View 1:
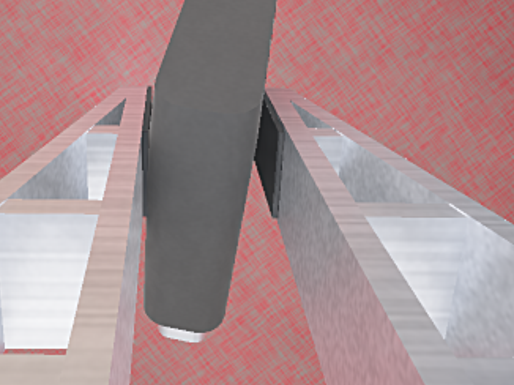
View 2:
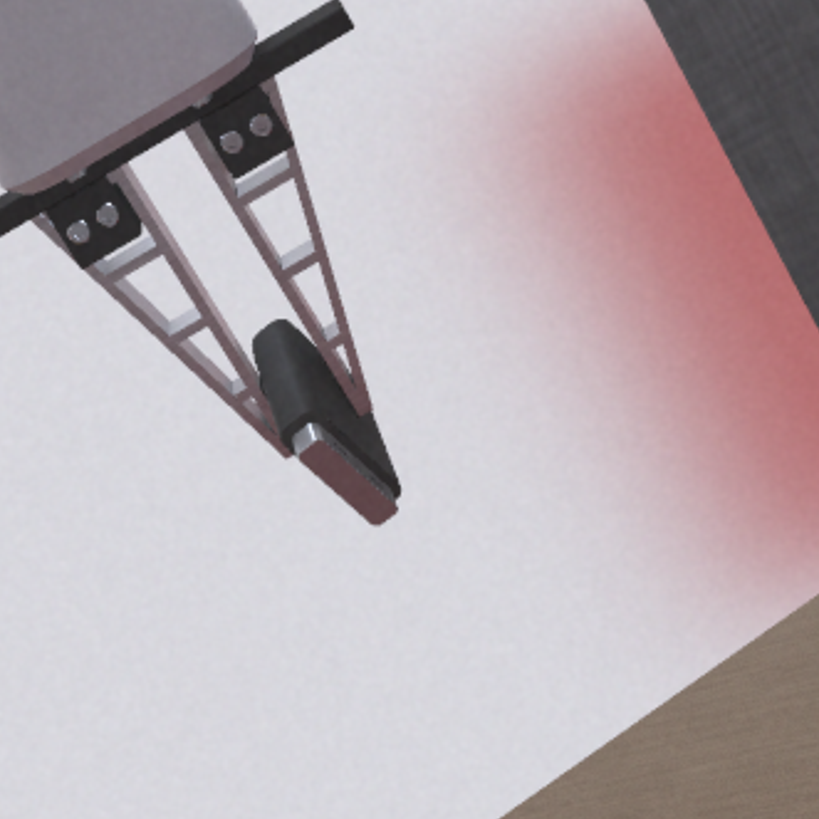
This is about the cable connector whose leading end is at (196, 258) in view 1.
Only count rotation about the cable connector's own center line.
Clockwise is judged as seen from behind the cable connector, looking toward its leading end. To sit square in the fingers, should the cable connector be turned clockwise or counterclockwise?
counterclockwise

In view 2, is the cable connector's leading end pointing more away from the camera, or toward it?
toward
